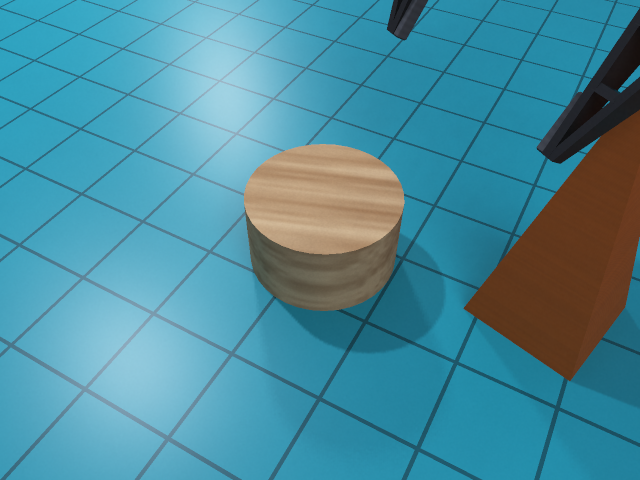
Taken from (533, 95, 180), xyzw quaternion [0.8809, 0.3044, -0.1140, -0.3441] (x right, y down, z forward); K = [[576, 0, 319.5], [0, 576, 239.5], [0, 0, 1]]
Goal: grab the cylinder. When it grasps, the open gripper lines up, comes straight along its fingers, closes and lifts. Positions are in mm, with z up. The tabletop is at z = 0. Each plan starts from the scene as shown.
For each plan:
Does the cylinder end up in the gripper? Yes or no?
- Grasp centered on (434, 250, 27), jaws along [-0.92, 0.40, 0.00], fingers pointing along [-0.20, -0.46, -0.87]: No
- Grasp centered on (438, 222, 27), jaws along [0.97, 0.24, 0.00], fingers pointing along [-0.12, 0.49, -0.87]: Yes
